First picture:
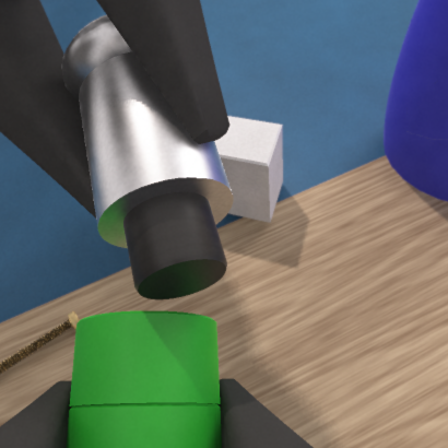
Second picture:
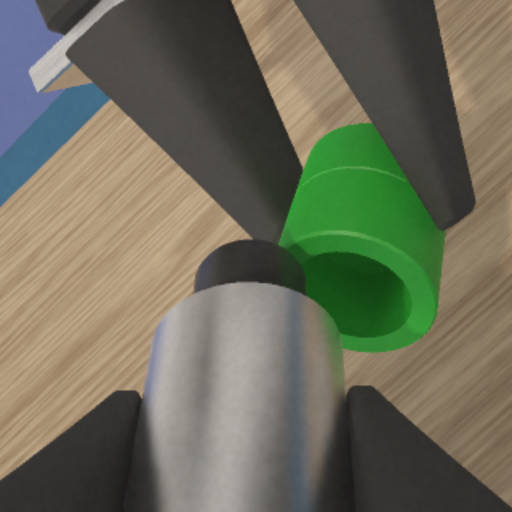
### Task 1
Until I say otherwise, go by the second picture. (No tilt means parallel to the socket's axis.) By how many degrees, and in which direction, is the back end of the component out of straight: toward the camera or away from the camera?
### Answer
6°, toward the camera
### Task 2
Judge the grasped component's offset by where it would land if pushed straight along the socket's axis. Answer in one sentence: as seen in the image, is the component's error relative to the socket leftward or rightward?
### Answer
Its error is leftward.
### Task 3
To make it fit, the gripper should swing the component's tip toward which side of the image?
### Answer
Right
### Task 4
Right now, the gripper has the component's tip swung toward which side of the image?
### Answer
Left
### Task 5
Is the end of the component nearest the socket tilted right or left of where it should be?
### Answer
left
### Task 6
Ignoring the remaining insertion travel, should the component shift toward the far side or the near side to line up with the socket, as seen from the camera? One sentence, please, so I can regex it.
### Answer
It should shift toward the far side.
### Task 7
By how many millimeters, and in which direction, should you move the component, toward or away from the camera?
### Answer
2.2 mm away from the camera
